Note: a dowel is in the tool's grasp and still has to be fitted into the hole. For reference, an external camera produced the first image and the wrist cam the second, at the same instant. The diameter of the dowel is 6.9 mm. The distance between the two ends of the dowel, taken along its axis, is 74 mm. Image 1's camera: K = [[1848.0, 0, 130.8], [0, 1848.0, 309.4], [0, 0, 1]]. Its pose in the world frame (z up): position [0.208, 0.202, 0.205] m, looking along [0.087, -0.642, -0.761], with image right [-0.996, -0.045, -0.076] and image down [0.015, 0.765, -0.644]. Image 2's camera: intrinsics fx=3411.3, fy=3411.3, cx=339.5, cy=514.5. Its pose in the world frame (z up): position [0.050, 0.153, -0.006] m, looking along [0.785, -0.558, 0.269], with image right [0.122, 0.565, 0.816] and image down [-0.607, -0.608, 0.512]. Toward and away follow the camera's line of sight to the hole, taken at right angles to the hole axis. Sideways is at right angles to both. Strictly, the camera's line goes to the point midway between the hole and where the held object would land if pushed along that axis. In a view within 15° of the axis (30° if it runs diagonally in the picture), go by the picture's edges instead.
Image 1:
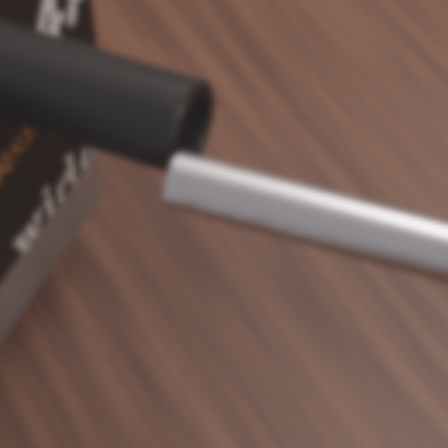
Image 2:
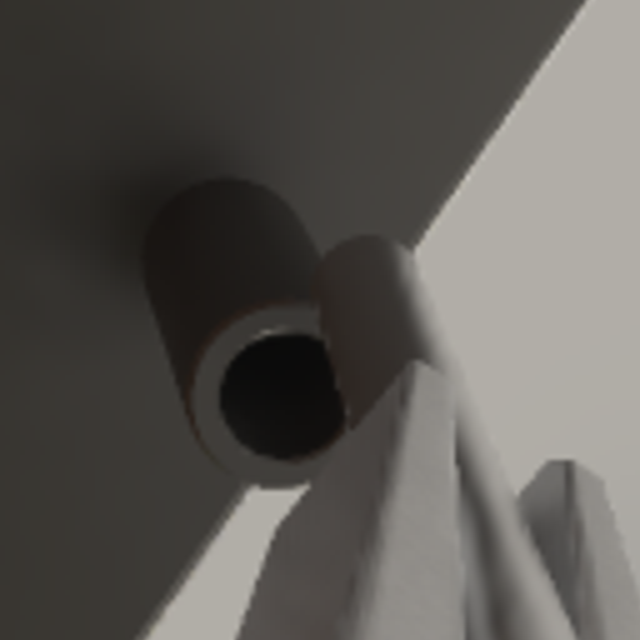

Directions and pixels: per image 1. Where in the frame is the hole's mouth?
[194, 129]
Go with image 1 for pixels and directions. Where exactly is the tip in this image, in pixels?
[175, 179]
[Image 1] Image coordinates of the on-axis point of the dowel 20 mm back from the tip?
[331, 221]
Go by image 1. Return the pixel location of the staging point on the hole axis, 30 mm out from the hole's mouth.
[421, 199]
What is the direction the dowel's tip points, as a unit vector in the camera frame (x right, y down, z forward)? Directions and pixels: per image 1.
[-0.91, -0.27, 0.32]
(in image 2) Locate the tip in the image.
[367, 289]
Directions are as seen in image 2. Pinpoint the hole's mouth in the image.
[285, 397]
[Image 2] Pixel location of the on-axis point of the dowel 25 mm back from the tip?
[413, 417]
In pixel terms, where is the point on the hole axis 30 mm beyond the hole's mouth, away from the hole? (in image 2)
[349, 541]
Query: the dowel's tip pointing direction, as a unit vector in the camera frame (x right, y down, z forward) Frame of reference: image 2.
[-0.09, -0.34, 0.94]
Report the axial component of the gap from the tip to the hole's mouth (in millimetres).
1.8
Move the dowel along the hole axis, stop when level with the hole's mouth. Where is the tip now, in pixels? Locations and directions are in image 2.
[363, 283]
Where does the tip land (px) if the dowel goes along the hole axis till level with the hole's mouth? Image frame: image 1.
[162, 175]
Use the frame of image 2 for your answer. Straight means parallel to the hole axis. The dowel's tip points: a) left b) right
b
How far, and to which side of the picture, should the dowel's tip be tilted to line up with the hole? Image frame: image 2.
3° to the left
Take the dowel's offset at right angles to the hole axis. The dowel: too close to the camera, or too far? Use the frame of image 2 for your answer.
Too close
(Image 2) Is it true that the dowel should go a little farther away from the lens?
Yes
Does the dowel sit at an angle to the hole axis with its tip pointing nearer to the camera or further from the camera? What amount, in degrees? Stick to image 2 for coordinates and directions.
2° nearer
